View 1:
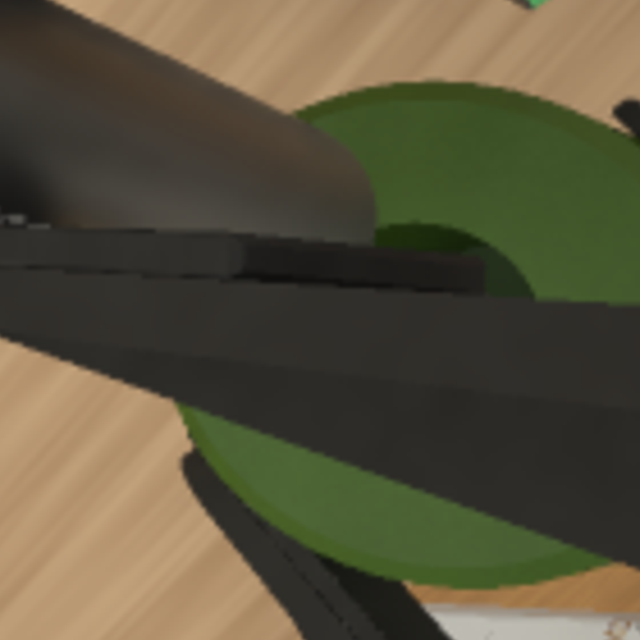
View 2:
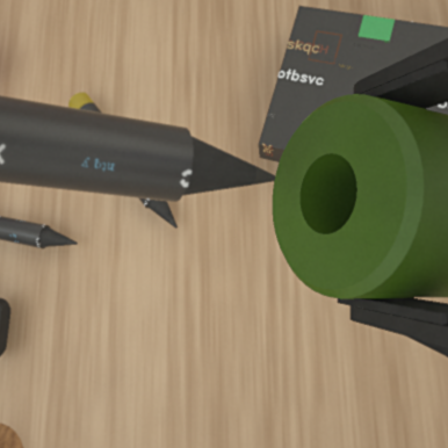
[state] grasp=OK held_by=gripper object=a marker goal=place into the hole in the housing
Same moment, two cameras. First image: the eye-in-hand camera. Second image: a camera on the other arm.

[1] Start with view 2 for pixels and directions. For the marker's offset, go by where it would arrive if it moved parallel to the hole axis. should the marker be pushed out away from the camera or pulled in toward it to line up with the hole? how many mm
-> pulled in toward the camera, 5.4 mm

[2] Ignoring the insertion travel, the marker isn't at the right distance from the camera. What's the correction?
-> Bring it closer to the camera.

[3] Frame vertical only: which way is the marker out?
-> Toward the top

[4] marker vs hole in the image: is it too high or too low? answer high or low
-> high

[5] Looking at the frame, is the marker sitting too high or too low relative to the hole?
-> Too high

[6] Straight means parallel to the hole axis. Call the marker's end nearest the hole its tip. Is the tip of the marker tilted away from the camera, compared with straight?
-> No
